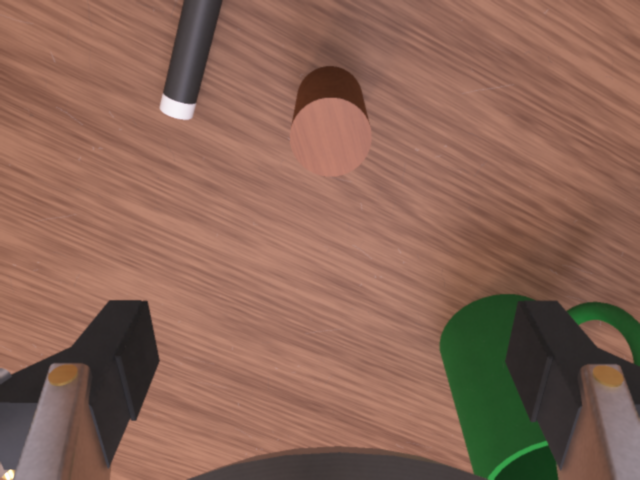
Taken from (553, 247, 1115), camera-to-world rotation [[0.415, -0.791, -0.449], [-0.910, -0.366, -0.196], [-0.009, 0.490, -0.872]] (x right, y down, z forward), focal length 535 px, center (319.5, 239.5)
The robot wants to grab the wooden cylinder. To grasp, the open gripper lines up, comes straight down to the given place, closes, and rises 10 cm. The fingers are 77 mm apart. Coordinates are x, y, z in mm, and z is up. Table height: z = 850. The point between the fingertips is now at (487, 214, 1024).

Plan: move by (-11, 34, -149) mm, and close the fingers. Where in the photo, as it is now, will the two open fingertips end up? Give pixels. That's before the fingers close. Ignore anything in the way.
(166, 116) and (335, 115)

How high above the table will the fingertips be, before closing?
25 mm

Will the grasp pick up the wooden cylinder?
No

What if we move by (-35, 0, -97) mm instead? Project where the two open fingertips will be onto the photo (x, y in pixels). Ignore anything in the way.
(197, 239) and (387, 239)

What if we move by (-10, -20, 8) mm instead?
(219, 417) and (571, 418)

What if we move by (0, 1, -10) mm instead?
(161, 301) and (492, 301)

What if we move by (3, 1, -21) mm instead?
(175, 266) and (487, 266)
